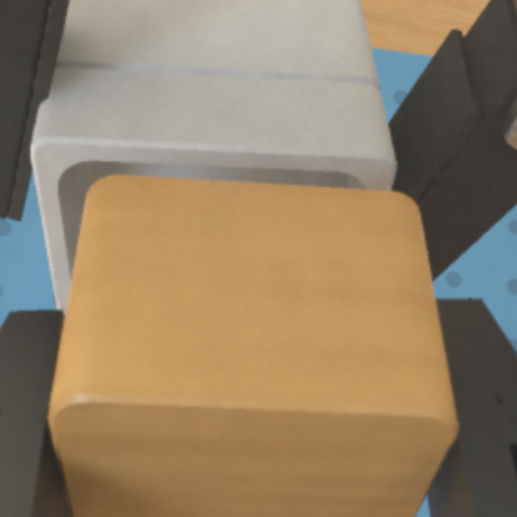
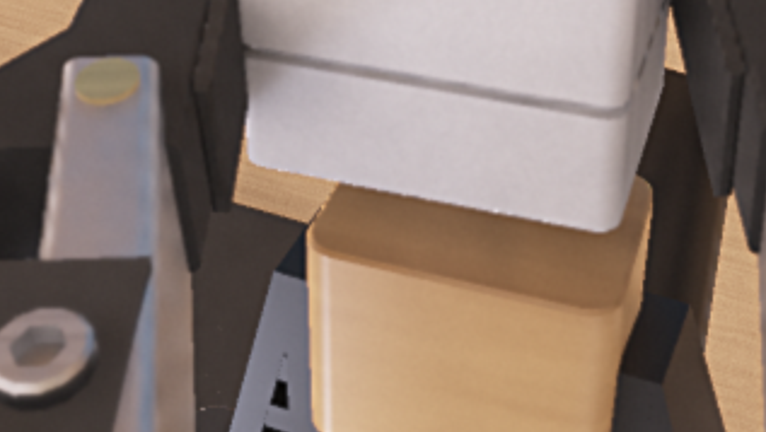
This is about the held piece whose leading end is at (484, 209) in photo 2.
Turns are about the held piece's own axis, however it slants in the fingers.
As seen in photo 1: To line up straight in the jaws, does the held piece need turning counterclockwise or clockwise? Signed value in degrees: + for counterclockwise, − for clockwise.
5
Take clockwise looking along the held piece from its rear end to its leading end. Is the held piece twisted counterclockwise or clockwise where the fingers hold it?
clockwise
